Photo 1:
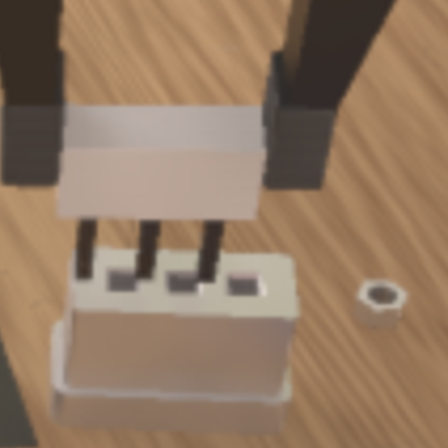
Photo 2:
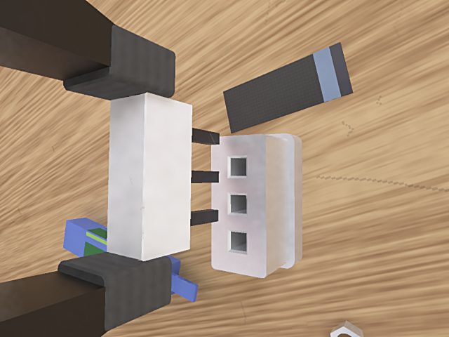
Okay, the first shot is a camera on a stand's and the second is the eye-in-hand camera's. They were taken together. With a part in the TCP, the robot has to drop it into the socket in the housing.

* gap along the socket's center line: 5 mm
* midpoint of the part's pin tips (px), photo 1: [143, 275]
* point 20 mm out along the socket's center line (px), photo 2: [199, 211]
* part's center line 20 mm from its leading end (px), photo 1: [155, 190]
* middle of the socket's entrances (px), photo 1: [184, 282]

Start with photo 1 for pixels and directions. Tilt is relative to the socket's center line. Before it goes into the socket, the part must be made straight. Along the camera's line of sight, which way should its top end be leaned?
Away from the camera
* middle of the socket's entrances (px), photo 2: [237, 204]
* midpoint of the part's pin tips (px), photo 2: [214, 177]

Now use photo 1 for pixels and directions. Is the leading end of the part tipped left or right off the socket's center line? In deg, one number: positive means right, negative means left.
1

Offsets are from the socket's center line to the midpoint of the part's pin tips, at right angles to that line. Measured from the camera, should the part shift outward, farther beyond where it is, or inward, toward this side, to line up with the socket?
Outward

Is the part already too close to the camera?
Yes
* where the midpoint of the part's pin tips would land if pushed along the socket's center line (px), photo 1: [140, 297]
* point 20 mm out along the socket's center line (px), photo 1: [199, 194]
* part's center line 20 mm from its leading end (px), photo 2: [168, 176]
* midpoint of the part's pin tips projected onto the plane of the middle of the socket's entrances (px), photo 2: [223, 176]
